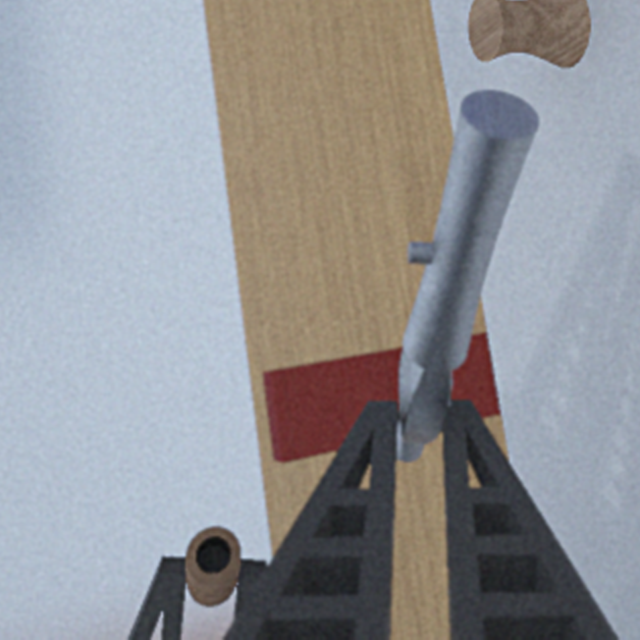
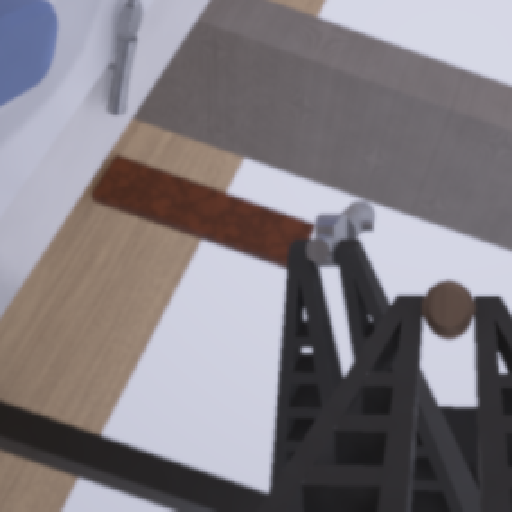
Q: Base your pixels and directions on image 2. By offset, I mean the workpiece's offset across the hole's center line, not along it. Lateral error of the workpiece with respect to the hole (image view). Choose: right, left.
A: Left
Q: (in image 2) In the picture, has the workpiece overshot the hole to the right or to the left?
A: It has overshot to the left.
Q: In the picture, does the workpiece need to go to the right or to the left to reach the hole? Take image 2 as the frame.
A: It needs to go to the right.
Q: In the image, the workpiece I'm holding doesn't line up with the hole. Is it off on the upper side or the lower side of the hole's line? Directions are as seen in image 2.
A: upper
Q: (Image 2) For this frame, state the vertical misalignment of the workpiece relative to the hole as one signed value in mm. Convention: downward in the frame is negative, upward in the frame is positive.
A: +14.8 mm
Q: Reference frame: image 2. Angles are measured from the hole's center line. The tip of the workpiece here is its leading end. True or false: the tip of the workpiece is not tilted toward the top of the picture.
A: True
